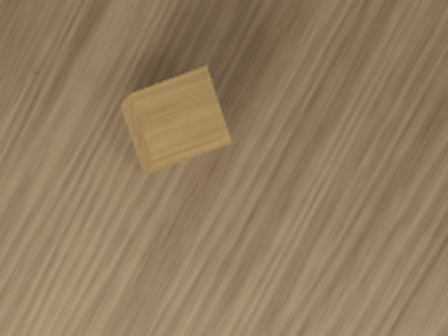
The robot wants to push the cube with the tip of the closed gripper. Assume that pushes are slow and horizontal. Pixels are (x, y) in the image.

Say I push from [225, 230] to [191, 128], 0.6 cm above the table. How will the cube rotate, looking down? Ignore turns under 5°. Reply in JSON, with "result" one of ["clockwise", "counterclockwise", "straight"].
{"result": "counterclockwise"}

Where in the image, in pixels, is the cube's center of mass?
[173, 123]

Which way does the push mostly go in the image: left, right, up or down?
up
